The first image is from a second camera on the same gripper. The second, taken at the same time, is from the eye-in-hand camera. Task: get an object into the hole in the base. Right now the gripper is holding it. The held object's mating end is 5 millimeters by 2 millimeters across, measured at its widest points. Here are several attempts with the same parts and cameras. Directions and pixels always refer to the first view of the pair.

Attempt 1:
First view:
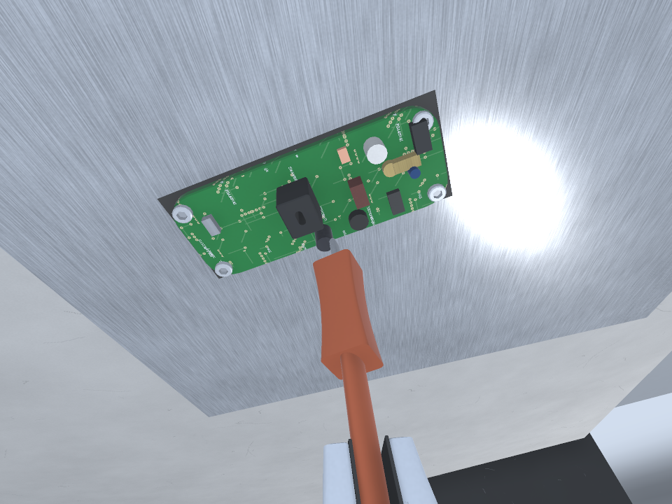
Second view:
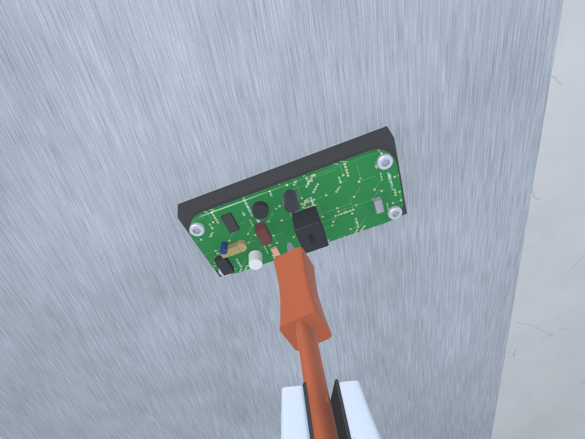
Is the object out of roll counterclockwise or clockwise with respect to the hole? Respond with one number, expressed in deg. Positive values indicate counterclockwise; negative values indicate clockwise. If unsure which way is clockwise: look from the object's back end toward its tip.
+6

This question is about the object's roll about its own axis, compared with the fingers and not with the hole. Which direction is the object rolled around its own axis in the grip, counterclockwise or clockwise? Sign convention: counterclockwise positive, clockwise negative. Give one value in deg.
+28
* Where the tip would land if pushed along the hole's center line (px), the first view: (331, 226)

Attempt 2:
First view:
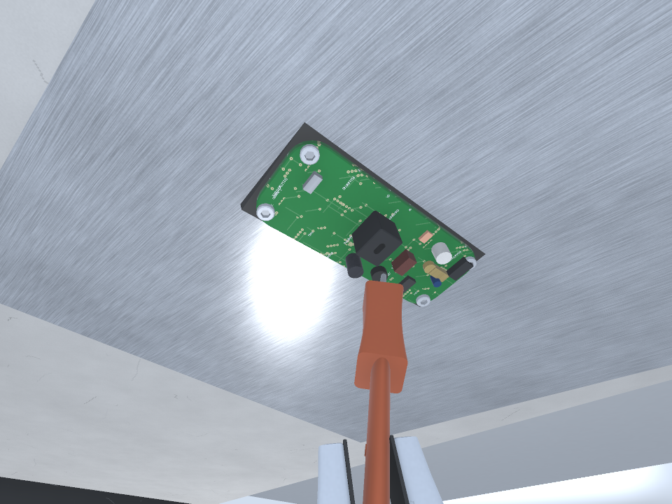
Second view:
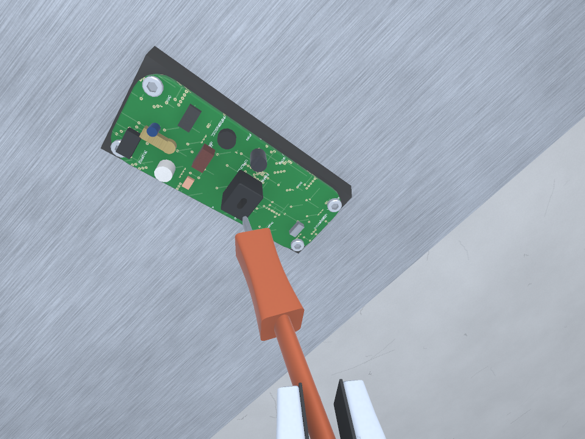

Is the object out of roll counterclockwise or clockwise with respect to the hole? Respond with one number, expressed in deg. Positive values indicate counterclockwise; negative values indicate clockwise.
+35

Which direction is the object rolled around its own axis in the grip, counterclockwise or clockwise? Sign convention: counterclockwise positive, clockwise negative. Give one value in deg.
-2
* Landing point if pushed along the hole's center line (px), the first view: (375, 252)

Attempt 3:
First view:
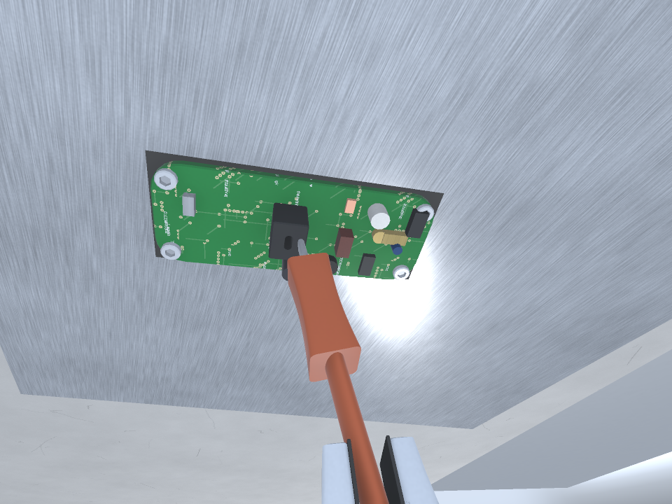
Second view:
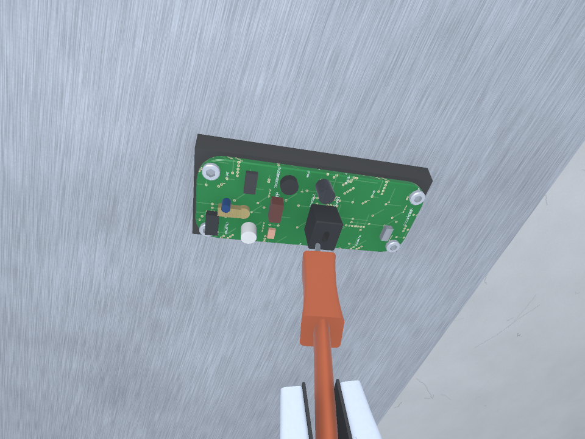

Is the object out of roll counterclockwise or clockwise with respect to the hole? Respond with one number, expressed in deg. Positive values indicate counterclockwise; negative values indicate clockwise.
+9

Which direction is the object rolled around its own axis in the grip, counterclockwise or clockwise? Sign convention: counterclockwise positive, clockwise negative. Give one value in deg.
-1
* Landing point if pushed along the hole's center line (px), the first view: (300, 237)

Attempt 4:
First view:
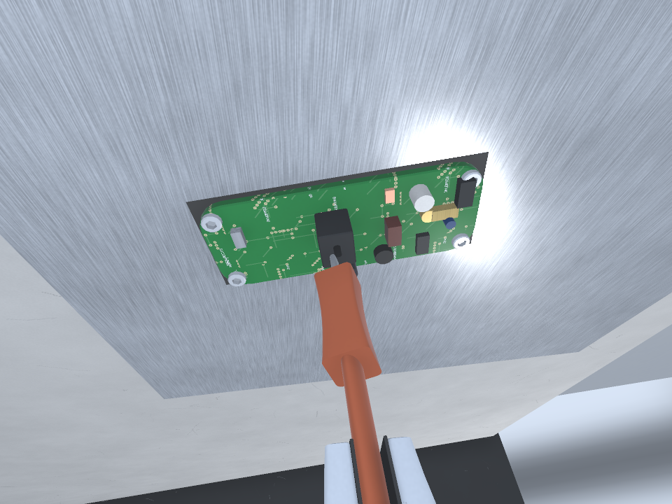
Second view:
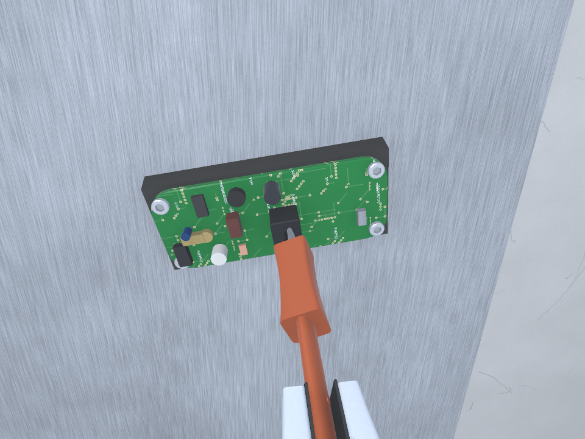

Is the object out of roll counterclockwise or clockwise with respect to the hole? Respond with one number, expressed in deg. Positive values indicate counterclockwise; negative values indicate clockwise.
+13

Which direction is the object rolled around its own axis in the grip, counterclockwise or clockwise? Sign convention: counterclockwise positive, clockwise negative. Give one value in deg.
+22
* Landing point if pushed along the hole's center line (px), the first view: (333, 257)
